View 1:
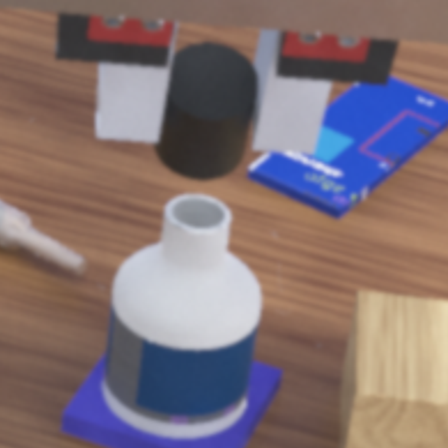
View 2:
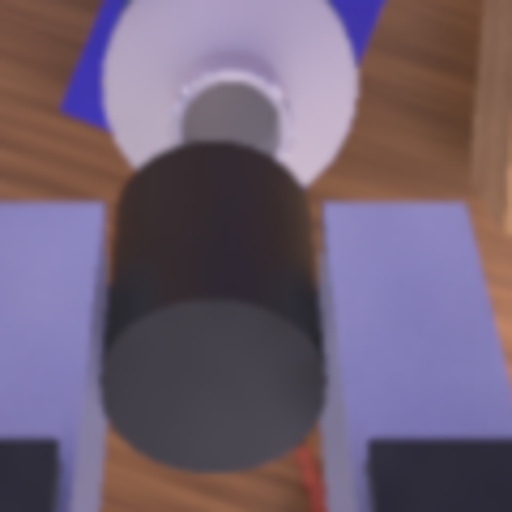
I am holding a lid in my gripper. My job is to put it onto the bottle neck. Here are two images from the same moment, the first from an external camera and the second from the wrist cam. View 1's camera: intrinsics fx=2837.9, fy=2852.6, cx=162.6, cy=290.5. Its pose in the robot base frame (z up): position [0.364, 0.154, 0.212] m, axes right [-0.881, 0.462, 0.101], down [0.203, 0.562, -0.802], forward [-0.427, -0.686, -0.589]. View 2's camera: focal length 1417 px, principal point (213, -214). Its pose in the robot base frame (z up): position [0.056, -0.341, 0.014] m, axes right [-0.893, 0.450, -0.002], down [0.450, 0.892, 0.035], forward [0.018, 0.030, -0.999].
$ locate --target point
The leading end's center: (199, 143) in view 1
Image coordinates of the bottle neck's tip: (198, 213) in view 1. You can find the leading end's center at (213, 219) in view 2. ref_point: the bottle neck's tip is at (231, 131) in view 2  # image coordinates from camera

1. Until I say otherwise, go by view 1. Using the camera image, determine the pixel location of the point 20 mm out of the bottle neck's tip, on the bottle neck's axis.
(207, 139)

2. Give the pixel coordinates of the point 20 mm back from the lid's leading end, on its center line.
(209, 89)

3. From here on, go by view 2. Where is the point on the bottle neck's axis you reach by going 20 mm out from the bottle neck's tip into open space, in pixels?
(233, 183)

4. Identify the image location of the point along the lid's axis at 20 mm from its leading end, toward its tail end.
(213, 363)

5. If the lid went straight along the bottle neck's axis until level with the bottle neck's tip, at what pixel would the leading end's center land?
(213, 160)

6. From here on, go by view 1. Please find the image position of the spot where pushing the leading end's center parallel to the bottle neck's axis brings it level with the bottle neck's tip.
(189, 221)

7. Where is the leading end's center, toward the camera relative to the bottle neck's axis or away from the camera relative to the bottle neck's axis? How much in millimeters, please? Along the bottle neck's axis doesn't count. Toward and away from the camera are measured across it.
toward, 3.7 mm

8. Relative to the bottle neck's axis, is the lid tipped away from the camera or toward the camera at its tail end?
toward

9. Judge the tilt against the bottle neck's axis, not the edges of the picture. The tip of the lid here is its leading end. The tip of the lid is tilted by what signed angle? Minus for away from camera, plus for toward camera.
-21°

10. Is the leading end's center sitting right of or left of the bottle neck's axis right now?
left

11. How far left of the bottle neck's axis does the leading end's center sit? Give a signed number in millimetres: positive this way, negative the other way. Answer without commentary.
1.8

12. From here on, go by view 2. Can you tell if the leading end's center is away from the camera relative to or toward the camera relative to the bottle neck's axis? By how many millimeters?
away, 3.5 mm

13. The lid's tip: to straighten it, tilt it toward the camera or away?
Away, by 21°.
